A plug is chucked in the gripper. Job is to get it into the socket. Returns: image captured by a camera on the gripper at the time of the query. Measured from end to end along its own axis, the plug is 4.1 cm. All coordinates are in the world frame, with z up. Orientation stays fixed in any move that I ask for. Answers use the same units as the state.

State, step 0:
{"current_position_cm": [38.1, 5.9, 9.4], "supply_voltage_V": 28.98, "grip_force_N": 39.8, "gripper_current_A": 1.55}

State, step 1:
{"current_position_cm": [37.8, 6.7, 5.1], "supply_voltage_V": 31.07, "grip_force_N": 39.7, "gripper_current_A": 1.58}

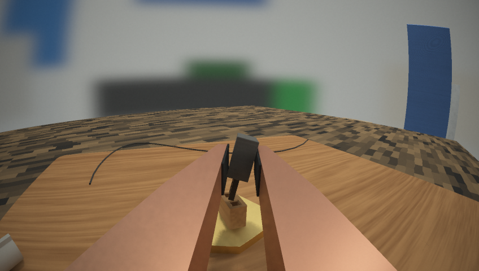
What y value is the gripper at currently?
6.7 cm
